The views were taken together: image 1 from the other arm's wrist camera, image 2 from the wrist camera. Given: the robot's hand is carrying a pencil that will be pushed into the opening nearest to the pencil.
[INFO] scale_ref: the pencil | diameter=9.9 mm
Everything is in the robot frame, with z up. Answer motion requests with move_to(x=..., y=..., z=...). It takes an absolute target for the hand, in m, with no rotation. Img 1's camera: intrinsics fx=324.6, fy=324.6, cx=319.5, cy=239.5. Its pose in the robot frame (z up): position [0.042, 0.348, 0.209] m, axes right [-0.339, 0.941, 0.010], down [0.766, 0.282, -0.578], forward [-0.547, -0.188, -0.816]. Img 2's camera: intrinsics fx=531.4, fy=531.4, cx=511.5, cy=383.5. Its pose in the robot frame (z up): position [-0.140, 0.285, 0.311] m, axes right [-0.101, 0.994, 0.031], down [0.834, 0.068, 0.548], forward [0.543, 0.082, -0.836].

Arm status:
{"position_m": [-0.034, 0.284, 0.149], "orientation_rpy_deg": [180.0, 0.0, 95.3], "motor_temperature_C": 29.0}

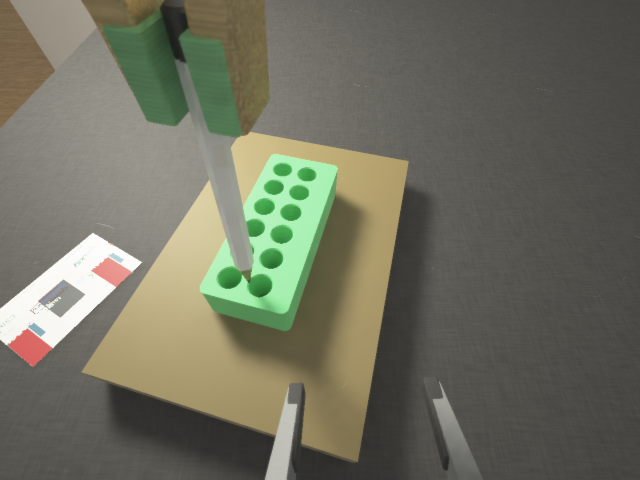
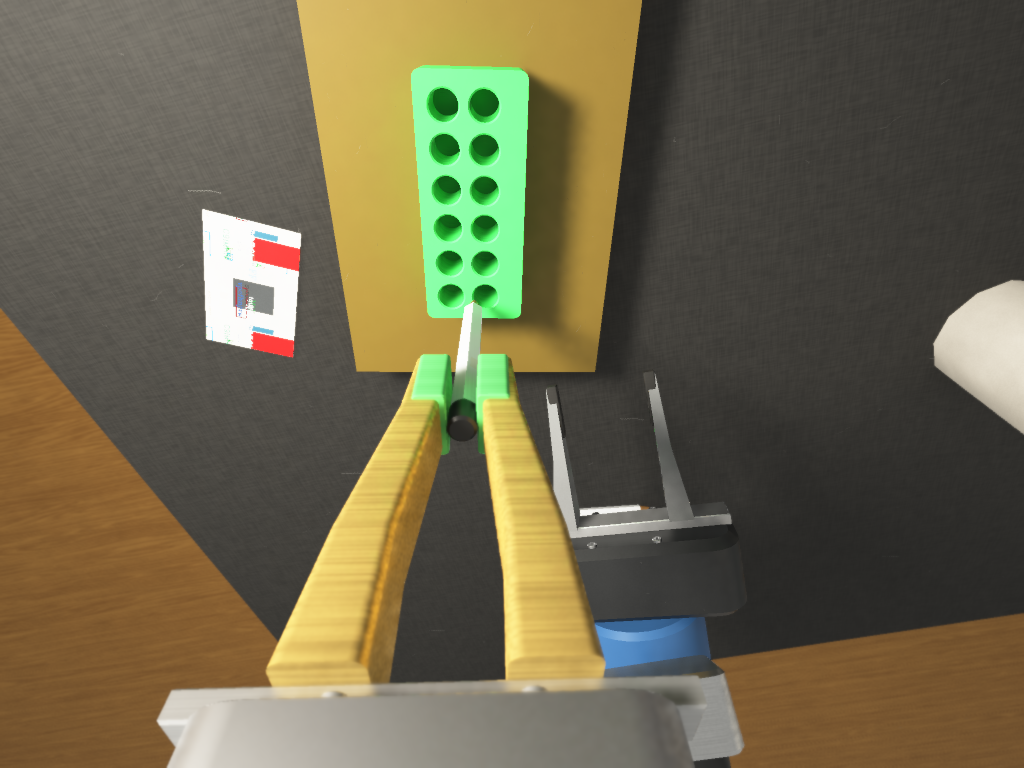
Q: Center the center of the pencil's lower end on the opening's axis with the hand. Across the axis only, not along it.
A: move_to(x=-0.035, y=0.290, z=0.149)

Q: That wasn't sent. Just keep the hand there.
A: move_to(x=-0.034, y=0.284, z=0.149)
